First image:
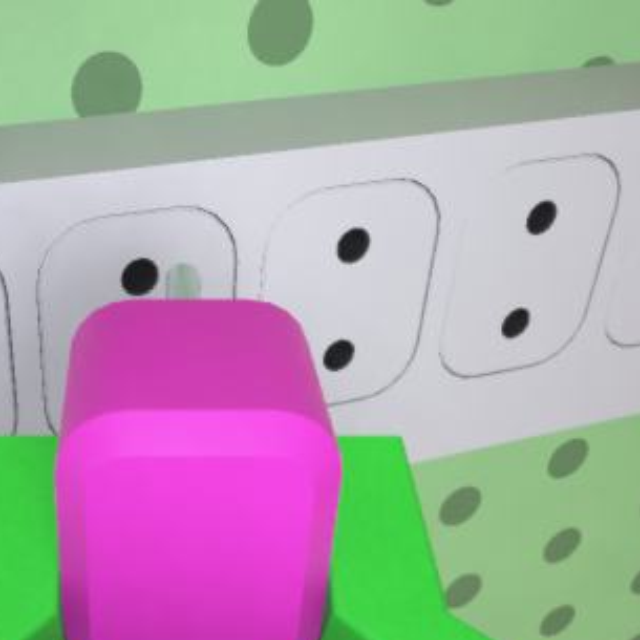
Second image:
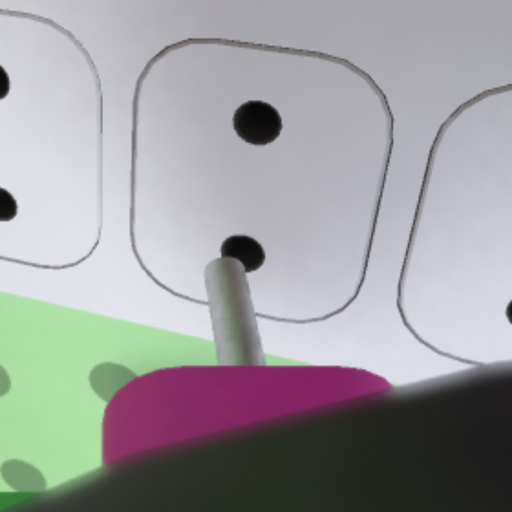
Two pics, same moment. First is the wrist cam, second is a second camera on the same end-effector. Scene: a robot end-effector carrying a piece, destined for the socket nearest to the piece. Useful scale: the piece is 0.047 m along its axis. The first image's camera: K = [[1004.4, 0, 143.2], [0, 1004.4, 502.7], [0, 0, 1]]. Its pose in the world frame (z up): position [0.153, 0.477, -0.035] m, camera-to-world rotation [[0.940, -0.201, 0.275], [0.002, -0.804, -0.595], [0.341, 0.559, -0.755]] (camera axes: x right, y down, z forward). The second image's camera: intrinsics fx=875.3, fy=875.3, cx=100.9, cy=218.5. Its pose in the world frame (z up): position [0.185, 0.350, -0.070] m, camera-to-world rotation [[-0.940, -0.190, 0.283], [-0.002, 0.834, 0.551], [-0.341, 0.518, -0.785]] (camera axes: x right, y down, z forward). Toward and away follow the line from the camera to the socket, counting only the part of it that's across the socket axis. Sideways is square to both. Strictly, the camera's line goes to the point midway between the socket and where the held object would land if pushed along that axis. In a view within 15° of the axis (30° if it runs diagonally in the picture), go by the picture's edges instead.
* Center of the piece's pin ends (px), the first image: (181, 346)
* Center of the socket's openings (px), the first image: (140, 336)
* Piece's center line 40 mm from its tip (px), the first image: (193, 531)
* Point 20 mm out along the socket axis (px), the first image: (189, 400)
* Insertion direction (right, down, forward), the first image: [-0.34, -0.56, 0.76]
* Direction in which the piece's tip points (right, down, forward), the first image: [0.00, -0.59, 0.81]
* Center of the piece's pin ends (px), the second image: (217, 337)
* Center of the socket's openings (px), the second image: (249, 191)
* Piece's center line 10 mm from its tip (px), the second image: (227, 403)
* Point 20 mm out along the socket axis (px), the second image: (210, 284)
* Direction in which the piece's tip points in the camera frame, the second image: [0.00, -0.56, 0.83]
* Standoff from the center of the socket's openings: 19.0 mm
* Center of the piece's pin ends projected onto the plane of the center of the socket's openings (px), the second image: (252, 245)
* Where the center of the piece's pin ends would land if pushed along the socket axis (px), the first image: (132, 288)
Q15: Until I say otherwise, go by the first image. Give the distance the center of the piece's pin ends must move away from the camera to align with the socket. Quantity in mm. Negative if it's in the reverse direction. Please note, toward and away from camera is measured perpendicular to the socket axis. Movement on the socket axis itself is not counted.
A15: 7.2
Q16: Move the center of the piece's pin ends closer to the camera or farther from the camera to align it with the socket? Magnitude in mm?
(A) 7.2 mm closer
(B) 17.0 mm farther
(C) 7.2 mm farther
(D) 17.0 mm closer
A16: C
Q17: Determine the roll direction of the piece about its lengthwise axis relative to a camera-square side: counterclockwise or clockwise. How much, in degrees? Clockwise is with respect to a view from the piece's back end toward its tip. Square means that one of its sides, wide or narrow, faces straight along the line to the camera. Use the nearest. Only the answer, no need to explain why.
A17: Clockwise, 5°
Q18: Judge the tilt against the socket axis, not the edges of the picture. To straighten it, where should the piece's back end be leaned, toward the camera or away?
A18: It should be leaned away from the camera.
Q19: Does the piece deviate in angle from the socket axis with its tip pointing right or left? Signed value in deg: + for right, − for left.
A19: 16
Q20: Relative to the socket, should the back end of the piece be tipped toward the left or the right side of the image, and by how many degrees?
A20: Toward the right side, 16 degrees
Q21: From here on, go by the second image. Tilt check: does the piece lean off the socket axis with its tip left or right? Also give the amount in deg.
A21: Left, 20°
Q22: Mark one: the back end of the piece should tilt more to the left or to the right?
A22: left
